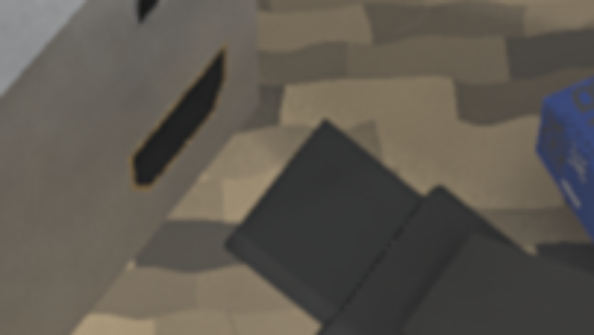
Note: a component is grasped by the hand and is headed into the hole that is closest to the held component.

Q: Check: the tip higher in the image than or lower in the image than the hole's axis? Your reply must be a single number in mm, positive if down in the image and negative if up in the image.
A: 1.2
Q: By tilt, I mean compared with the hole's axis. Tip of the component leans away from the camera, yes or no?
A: No
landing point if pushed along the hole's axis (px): (174, 132)
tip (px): (268, 187)
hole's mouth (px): (180, 125)
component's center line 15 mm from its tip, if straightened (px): (366, 244)
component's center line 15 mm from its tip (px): (359, 259)
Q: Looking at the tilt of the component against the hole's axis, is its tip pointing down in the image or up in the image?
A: up
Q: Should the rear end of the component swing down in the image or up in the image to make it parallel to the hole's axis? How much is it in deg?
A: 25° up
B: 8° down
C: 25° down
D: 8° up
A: D
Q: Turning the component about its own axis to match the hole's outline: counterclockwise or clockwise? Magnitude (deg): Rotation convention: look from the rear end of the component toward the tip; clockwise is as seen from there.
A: counterclockwise, 1°
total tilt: 20°
